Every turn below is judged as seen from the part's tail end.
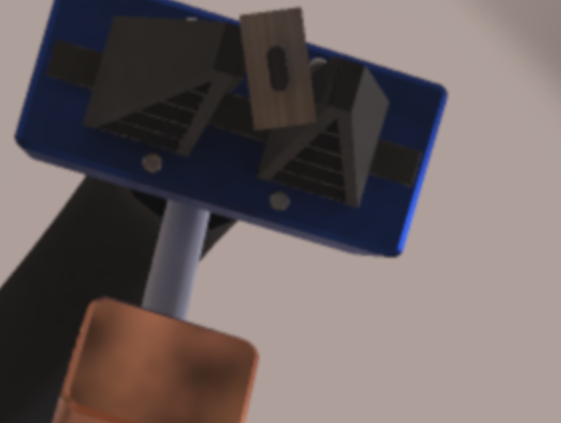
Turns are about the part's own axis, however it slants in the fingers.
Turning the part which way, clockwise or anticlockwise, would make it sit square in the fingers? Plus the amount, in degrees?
Anticlockwise, 24.7°
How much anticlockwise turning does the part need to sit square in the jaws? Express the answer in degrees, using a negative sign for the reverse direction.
24.7
